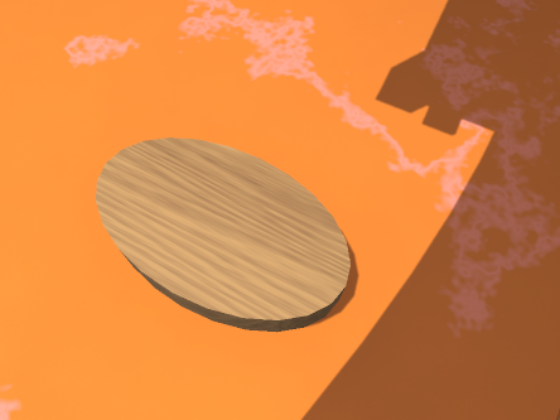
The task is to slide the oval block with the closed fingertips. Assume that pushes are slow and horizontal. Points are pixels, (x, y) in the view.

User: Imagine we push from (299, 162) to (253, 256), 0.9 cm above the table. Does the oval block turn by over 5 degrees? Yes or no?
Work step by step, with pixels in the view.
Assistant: In the view, it goes mostly down.
The center of mass is at (221, 231).
The push's line passes right of the center of mass.
Pushing down, right of the center of mass, turns it clockwise.
Answer: Yes
